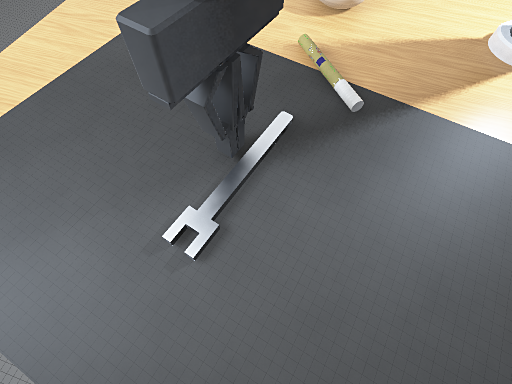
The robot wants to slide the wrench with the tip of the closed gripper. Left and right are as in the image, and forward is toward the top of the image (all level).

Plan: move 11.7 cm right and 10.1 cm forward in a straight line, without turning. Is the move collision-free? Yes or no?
No
